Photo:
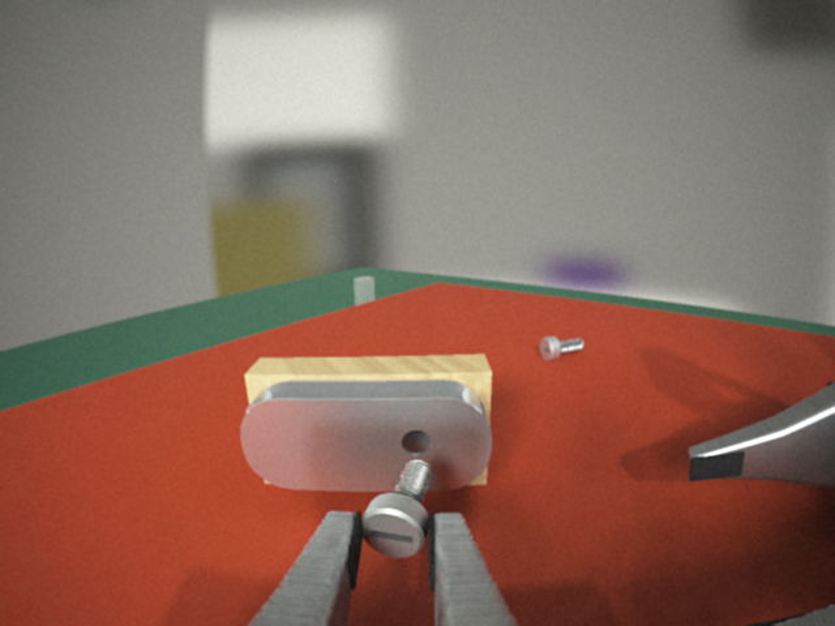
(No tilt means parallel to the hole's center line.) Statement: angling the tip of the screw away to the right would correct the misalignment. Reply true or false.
false
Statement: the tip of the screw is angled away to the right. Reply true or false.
true
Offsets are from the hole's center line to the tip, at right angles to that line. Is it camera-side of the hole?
Yes.
